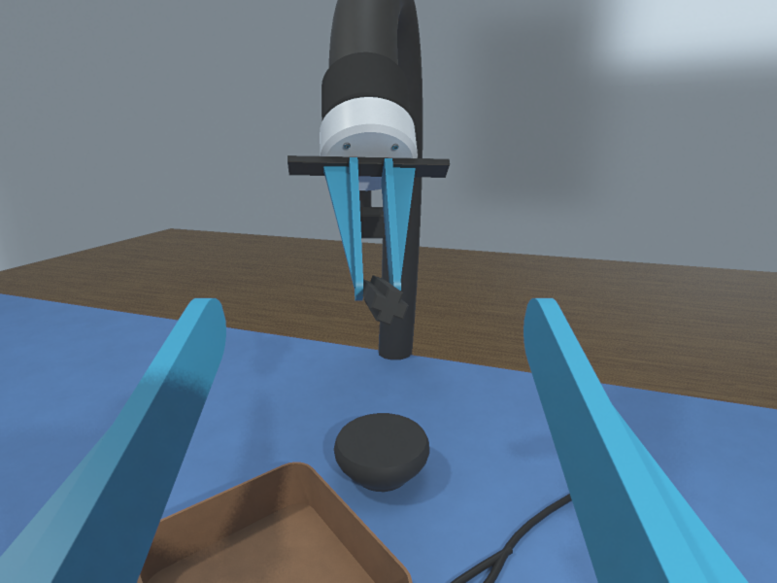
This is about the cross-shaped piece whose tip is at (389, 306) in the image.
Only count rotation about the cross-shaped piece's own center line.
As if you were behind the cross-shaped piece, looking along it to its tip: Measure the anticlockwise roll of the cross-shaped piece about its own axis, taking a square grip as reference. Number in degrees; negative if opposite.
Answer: 21
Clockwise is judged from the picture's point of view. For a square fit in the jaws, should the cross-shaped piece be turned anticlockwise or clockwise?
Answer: anticlockwise
